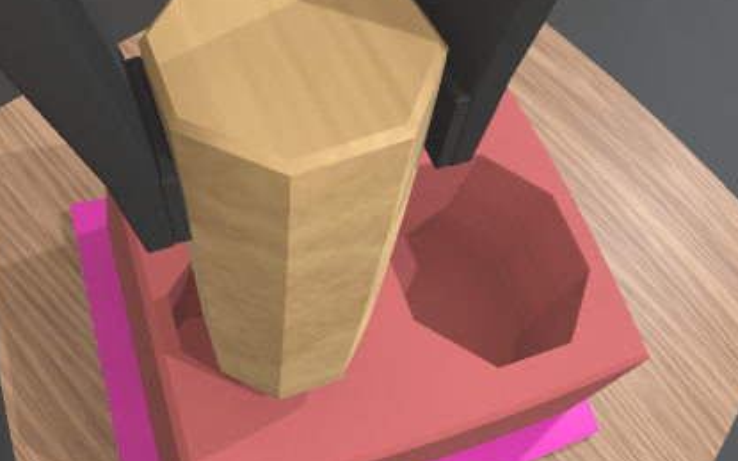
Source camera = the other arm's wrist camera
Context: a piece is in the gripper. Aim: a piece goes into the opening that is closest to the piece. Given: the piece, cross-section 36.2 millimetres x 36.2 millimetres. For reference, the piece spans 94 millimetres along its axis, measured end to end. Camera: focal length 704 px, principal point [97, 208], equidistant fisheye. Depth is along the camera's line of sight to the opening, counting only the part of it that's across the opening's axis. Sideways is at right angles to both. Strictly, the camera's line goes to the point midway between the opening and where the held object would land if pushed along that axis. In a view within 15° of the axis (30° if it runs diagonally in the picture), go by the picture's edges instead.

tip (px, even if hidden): [285, 320]
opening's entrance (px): [248, 307]
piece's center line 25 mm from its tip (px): [287, 275]
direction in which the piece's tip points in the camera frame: [0.22, 0.50, 0.84]
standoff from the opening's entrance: 3.4 mm
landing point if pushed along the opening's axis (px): [282, 326]
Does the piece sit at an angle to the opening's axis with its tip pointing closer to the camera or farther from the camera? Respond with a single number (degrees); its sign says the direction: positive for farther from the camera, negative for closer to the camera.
+7
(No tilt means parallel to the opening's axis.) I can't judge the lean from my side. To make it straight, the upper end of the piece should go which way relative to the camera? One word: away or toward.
away
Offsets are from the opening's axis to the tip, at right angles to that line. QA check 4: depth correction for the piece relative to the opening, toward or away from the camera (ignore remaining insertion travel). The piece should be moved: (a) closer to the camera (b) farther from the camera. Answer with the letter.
b
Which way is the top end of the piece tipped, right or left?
It's tipped left.
